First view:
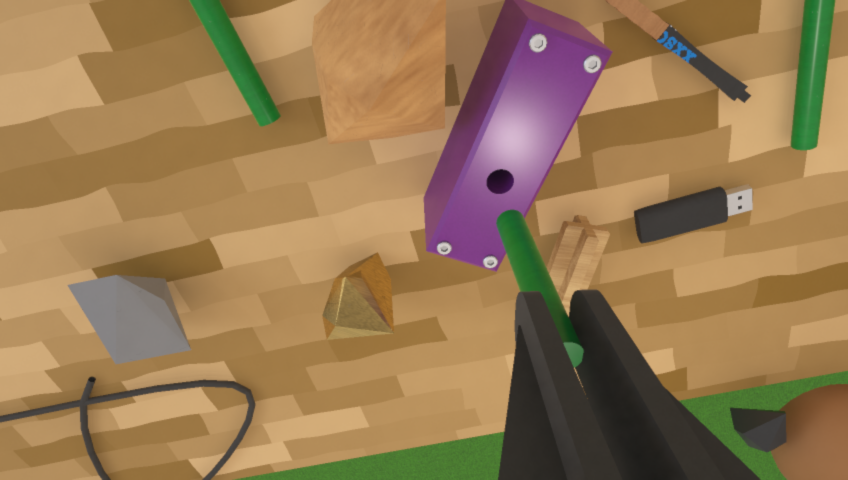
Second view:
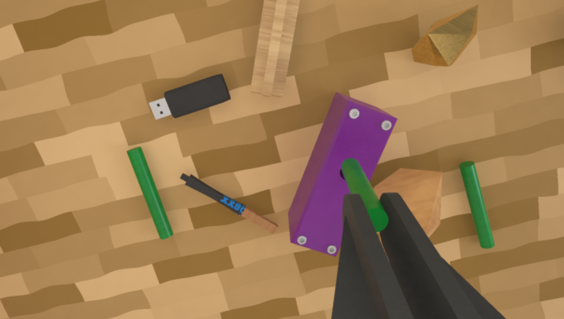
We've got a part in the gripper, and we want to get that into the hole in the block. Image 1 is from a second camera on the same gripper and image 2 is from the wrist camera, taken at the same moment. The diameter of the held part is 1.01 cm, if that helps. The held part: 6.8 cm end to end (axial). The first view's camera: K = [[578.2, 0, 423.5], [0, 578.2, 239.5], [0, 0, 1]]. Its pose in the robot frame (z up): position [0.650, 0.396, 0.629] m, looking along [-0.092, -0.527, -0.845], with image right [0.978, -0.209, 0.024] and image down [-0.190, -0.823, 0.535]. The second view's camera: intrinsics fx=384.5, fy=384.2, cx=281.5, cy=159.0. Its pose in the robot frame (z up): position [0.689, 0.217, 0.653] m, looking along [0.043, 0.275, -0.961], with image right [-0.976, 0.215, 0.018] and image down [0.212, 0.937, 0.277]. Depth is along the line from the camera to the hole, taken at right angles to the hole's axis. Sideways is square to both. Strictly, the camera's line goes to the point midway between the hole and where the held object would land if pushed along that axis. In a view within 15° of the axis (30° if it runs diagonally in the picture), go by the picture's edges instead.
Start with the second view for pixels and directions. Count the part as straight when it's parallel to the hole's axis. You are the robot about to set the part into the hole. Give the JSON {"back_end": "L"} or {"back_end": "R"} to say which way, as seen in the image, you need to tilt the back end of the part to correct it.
{"back_end": "R"}

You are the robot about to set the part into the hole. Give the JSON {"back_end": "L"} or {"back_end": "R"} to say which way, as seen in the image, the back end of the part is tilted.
{"back_end": "L"}

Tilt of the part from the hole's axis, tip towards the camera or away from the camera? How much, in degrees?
Away, 1.7 deg

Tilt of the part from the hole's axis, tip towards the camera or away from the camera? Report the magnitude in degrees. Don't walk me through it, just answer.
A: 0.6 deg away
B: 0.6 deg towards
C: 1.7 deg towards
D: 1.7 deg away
D

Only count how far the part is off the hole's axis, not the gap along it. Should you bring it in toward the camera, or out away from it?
Out away from it

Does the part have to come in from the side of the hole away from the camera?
No

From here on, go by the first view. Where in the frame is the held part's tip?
(510, 221)

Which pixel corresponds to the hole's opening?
(500, 181)

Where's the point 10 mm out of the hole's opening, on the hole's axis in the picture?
(503, 194)

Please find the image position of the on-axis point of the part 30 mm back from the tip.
(529, 270)

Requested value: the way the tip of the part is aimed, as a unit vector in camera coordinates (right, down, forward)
[-0.08, -0.53, 0.84]

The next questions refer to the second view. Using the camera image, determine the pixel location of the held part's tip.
(350, 167)

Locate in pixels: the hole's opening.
(348, 172)

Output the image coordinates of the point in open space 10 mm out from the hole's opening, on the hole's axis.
(351, 177)

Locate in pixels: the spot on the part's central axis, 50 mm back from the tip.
(366, 202)

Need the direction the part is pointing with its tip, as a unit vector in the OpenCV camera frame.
[0.04, -0.28, 0.96]

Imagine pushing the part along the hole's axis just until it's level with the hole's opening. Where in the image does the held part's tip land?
(345, 159)

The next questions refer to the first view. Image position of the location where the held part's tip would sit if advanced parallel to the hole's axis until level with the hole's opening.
(504, 201)

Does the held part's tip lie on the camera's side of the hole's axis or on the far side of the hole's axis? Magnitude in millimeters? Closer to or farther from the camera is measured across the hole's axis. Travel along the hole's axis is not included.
Far side, 8.4 mm

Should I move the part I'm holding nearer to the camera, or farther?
I should move it nearer.
